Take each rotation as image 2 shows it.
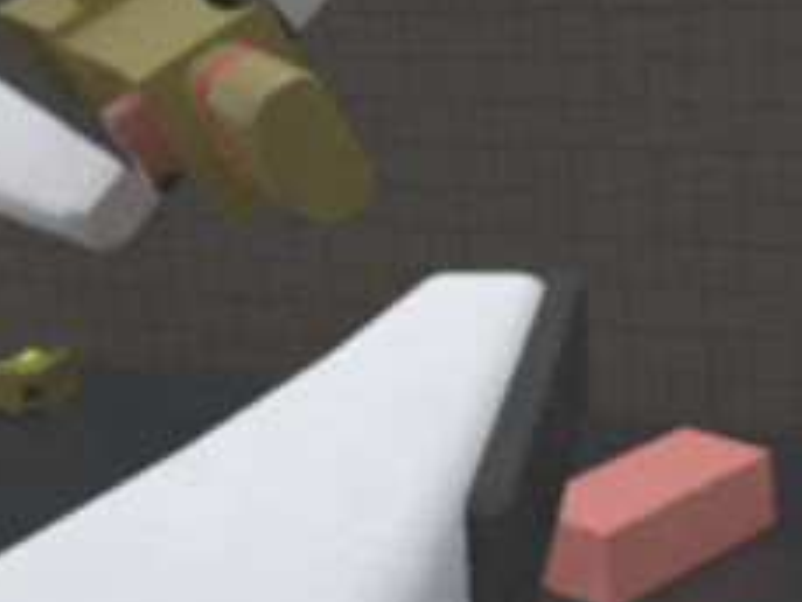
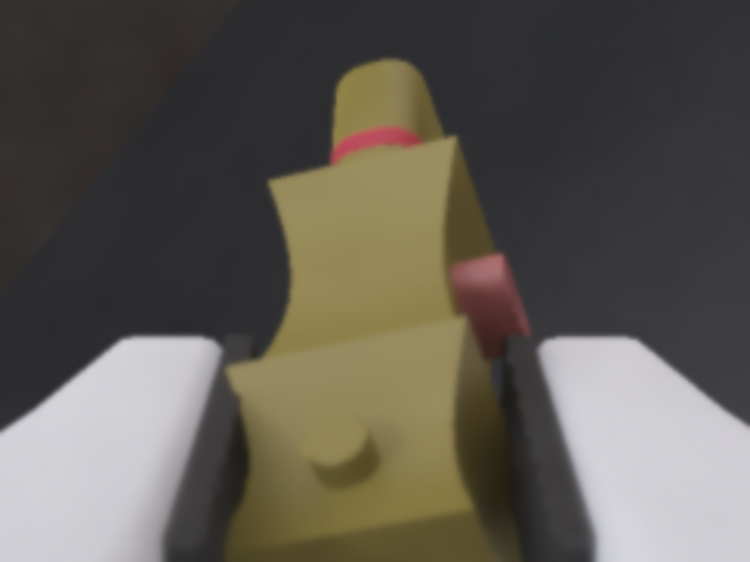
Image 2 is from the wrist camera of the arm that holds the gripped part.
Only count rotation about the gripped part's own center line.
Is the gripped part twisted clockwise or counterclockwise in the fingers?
counterclockwise
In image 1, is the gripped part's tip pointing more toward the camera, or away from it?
toward
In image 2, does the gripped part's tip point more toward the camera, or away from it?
away
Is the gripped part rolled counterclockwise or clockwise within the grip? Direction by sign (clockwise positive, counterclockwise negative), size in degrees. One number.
-17
